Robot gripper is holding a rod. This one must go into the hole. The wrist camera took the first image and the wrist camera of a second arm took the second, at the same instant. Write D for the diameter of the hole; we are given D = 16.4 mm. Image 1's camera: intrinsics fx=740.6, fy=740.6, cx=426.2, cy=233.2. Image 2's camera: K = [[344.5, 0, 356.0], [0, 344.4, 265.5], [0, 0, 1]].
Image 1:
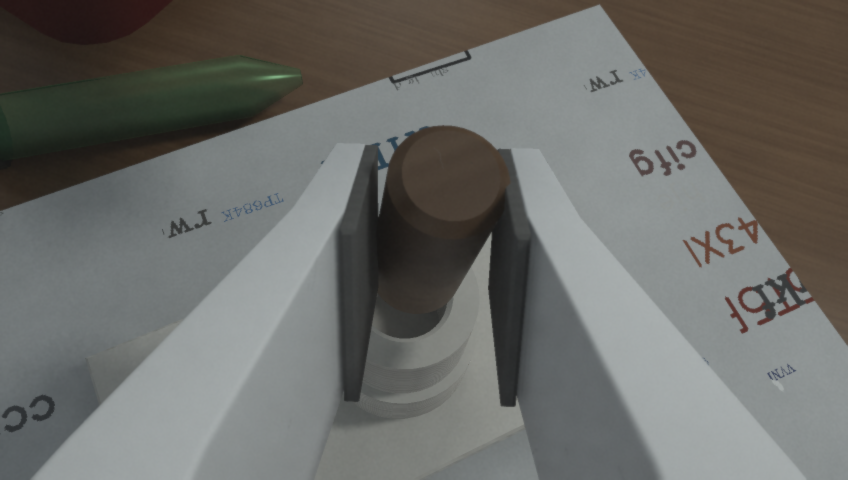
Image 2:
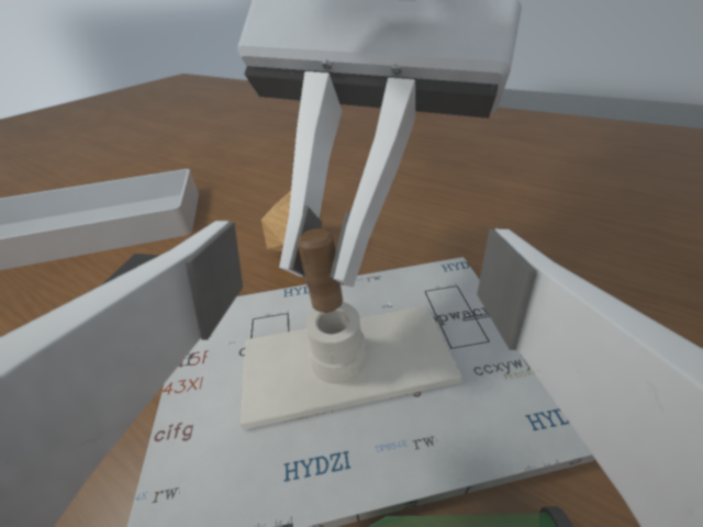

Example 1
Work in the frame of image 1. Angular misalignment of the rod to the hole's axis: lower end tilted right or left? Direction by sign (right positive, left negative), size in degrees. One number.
-4.1
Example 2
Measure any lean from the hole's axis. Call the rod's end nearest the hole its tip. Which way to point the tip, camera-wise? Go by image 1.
Toward the camera.
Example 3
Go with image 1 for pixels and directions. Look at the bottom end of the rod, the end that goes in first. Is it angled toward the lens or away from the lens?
away
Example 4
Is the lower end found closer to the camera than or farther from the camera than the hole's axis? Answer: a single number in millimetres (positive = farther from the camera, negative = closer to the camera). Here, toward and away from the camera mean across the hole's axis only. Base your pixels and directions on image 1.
0.0
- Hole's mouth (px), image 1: x=404, y=295
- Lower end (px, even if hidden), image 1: x=414, y=272
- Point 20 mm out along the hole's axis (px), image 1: x=409, y=252
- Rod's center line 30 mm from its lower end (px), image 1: x=440, y=205
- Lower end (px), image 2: x=328, y=304
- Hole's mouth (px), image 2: x=332, y=320
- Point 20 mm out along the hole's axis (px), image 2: x=328, y=293
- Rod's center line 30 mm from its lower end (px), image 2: x=318, y=254
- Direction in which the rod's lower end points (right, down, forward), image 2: [0.10, 0.82, 0.57]
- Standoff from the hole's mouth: 11.9 mm
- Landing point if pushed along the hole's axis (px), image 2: x=330, y=320
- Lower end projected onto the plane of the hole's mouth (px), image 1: x=411, y=296
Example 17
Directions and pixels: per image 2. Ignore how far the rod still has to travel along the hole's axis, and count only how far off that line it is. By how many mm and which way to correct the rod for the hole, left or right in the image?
1.1 mm right
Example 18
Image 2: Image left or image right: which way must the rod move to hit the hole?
Image right
